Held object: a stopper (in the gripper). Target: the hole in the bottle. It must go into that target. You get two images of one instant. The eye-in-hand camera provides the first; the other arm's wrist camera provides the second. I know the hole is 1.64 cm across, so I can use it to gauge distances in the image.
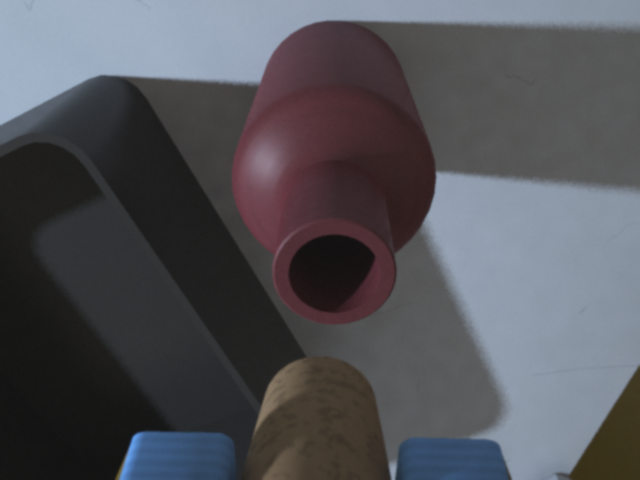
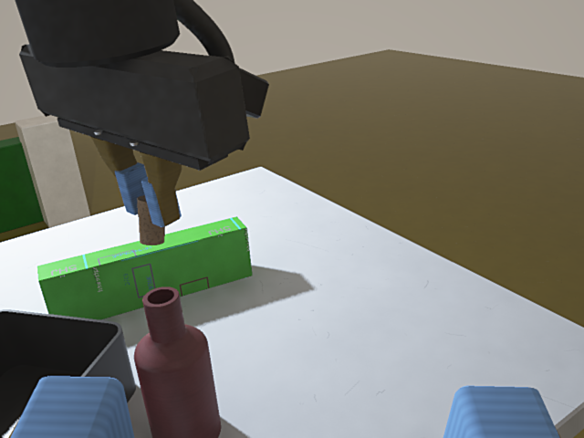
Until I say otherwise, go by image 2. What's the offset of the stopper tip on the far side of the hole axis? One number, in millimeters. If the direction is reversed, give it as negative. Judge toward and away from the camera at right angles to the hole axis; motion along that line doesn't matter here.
3.0
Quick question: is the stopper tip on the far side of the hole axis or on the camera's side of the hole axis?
Far side
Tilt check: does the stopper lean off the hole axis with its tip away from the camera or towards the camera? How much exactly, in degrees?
Towards, 7°
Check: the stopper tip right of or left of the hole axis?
Right
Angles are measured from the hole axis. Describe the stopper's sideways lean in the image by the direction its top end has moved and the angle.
Right, 10°
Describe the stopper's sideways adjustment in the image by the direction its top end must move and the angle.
Left, 10°
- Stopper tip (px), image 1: (320, 407)
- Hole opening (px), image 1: (334, 274)
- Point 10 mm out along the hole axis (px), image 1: (334, 306)
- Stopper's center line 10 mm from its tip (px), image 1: (318, 453)
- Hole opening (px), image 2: (160, 296)
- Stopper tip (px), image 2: (152, 241)
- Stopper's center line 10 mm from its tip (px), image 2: (152, 225)
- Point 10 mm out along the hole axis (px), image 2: (158, 282)
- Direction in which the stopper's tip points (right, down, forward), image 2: [-0.07, 0.95, 0.29]
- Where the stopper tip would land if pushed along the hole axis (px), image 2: (162, 293)
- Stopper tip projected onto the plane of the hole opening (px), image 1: (323, 262)
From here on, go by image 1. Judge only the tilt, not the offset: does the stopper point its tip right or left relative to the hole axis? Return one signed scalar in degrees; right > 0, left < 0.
0
